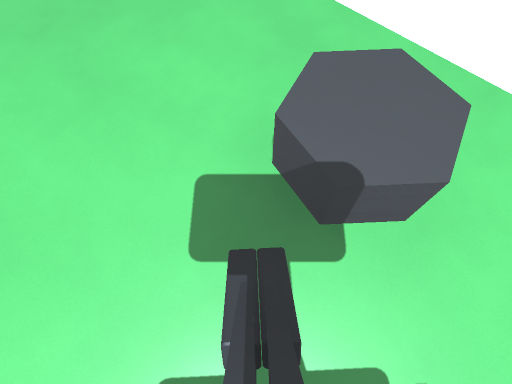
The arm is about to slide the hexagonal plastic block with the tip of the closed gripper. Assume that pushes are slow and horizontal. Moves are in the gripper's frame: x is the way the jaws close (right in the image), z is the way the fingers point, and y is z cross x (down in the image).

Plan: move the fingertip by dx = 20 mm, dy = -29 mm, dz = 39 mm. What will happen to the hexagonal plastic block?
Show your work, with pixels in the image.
The push goes from [257, 259] to [297, 146].
In the image, it goes mostly up.
The center of mass is at [360, 137]. Projected to the push's height, it's at [357, 142].
The push's line passes left of the center of mass.
Pushing up, left of the center of mass, turns it clockwise.
Answer: It slides, and turns clockwise by about 20° (seen from above).
